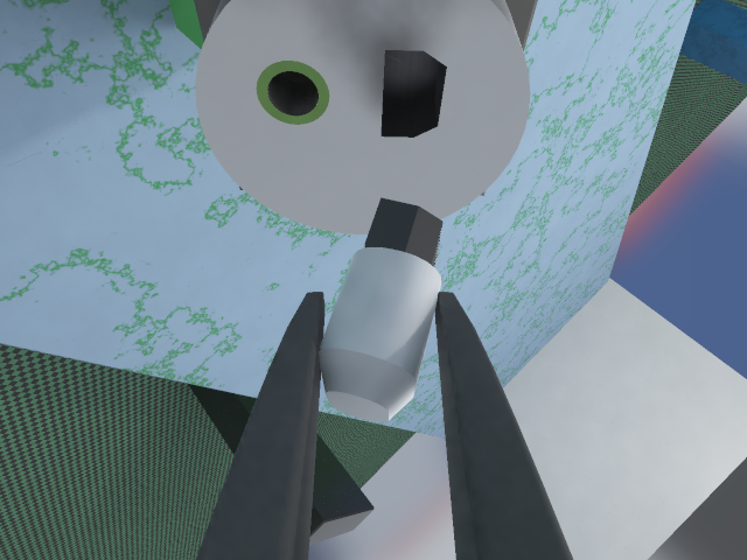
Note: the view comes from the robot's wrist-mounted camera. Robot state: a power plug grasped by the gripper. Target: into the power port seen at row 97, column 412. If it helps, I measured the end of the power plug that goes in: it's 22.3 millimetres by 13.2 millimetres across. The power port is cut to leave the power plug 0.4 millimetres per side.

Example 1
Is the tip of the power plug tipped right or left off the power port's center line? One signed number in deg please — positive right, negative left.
17
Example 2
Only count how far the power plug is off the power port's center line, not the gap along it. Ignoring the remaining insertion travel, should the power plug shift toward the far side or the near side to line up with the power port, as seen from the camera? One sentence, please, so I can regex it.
It should shift toward the near side.
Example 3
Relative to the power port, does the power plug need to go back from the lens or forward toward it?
Forward toward the lens, 13.6 mm.
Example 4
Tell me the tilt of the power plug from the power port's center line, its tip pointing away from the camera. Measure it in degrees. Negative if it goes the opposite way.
-7
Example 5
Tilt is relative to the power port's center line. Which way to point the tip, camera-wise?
Away from the camera.
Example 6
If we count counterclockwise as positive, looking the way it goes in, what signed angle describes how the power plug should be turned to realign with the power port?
-2°
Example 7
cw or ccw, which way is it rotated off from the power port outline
ccw
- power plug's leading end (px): (410, 234)
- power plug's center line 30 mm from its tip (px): (372, 360)
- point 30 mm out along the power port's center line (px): (419, 185)
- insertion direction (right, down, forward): [0.00, -0.79, 0.61]
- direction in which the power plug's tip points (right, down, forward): [0.28, -0.84, 0.46]
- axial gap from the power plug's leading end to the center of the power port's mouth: 30.7 mm
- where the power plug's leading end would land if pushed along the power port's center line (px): (405, 144)
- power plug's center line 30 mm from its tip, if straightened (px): (417, 356)
